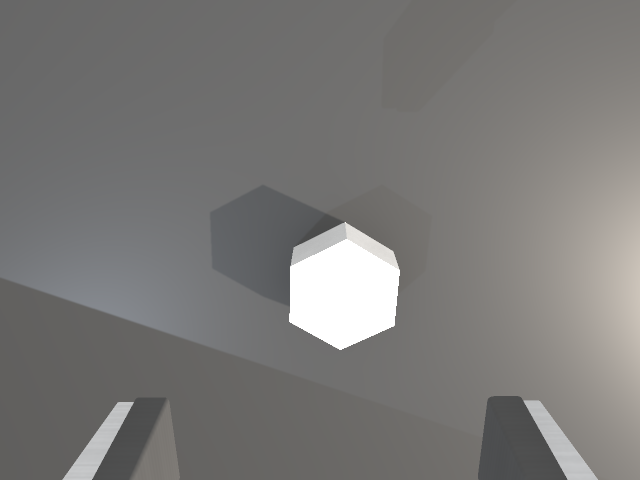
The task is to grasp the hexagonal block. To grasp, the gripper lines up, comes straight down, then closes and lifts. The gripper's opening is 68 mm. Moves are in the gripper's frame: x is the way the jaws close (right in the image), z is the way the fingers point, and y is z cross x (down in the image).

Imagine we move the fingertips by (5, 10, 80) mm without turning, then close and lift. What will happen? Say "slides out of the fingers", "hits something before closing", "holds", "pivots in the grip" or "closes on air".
holds

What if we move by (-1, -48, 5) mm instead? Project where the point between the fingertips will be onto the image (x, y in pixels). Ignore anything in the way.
(319, 227)

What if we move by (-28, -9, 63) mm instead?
(243, 279)
